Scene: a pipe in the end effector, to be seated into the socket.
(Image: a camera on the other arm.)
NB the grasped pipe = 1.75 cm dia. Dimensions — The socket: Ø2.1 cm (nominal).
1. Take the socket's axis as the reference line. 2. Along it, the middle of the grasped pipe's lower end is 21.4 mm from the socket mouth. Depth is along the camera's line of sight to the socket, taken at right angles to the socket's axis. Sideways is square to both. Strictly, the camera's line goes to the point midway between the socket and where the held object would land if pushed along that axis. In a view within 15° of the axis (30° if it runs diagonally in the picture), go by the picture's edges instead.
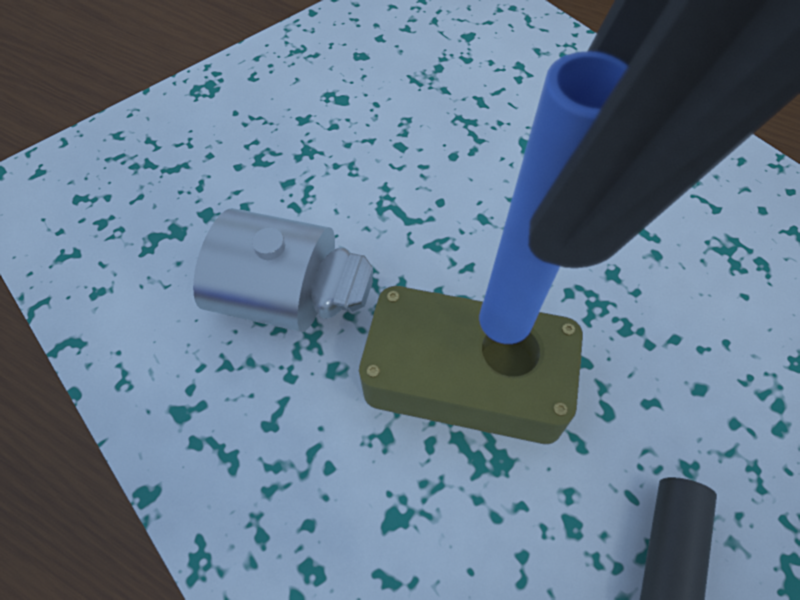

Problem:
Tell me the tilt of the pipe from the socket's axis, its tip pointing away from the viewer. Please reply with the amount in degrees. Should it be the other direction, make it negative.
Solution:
+1
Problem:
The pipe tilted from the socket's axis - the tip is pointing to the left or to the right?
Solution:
left
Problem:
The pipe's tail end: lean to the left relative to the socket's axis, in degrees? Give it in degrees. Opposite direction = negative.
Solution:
-2
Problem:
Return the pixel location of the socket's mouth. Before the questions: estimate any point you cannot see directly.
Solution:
(511, 348)
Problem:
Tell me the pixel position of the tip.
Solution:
(505, 319)
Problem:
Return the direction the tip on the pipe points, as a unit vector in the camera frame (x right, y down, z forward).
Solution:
[-0.01, 0.47, 0.88]
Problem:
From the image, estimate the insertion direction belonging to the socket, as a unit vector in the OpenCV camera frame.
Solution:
[0.02, 0.50, 0.87]
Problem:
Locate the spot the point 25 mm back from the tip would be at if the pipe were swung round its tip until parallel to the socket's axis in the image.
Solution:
(517, 279)
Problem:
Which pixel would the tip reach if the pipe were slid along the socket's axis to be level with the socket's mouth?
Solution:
(498, 347)
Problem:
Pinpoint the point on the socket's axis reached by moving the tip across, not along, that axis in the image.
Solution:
(520, 320)
